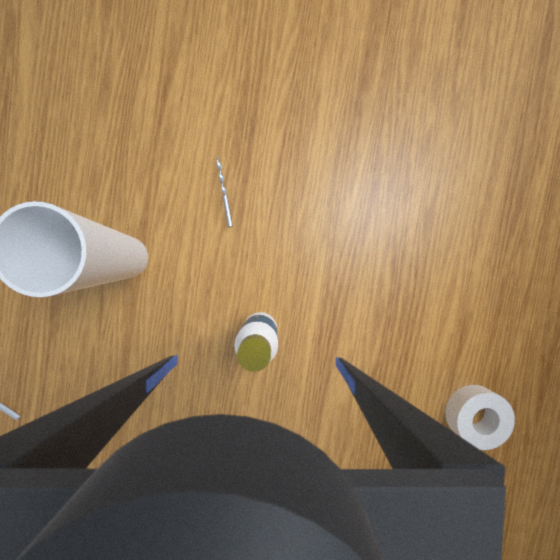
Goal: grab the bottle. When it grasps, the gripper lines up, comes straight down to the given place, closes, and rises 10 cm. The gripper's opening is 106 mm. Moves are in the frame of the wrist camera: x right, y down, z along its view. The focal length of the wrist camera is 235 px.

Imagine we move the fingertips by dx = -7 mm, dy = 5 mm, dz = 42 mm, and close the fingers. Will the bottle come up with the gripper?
Yes.

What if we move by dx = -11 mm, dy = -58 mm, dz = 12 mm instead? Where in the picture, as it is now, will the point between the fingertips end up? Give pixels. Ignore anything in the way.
(244, 275)

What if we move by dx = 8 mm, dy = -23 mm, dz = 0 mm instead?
(268, 325)

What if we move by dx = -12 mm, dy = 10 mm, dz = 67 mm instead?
(251, 347)

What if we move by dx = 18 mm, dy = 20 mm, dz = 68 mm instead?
(283, 357)
